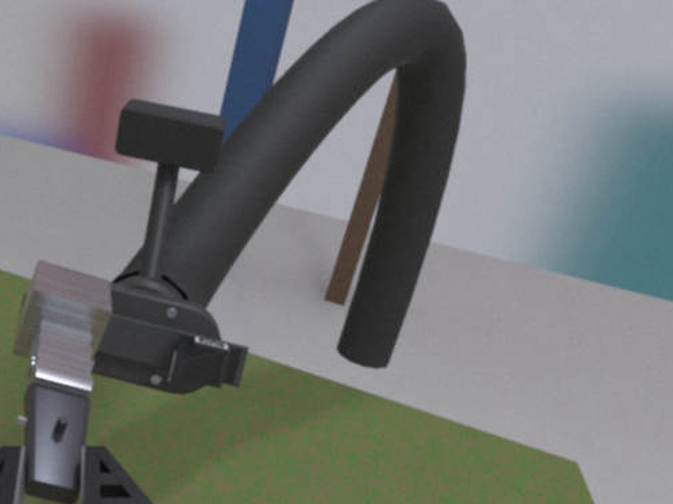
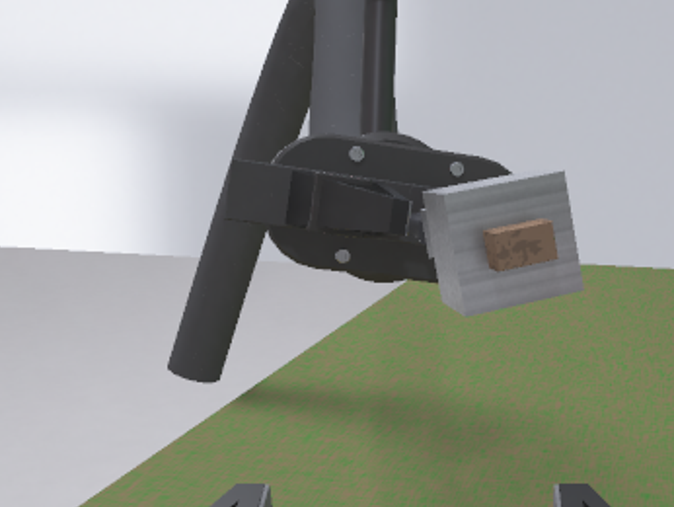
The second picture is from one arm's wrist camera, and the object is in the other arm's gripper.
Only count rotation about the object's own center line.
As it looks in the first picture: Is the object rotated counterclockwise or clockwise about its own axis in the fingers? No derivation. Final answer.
Clockwise
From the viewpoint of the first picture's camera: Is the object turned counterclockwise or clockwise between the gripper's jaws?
Clockwise
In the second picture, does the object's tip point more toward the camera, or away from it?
Toward
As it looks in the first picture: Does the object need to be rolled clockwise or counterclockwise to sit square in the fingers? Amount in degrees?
Counterclockwise, 19 deg
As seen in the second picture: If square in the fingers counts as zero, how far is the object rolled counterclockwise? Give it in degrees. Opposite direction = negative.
+19
